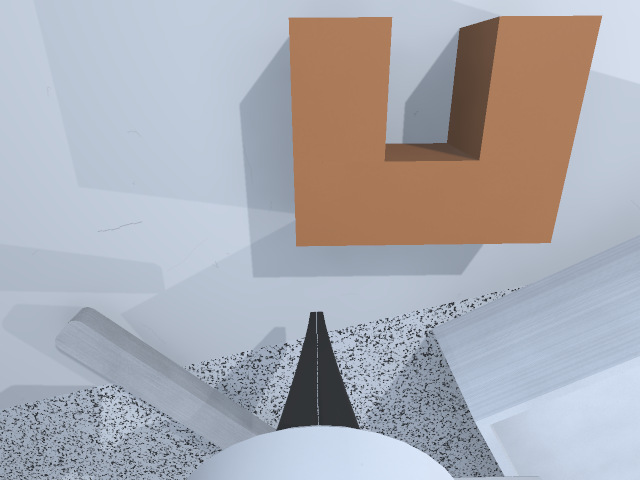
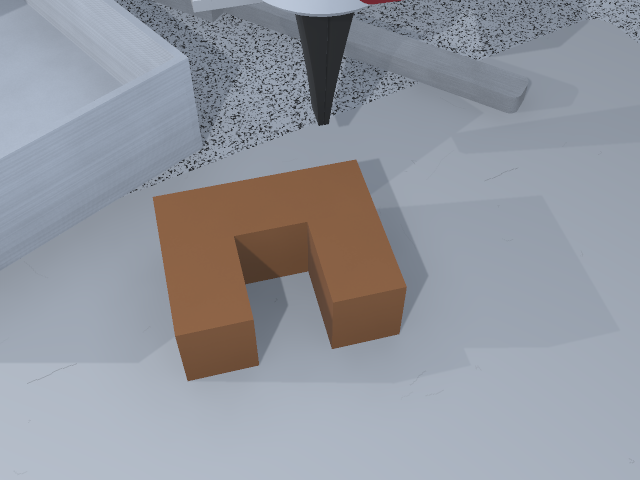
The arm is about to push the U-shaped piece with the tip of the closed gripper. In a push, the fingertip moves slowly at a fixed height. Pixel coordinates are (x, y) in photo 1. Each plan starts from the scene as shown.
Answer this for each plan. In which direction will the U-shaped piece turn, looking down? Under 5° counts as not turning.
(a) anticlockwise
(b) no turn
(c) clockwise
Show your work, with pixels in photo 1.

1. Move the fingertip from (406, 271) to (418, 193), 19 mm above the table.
Center of mass: (419, 145)
Looking along the push, its line passes 2 mm right of the center of mass.
That leaves almost no lever to turn it.
Answer: b

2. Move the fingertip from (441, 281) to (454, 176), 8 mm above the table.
Center of mass: (419, 145)
Looking along the push, its line passes 17 mm right of the center of mass.
Pushing on the right turns it counterclockwise.
Answer: a
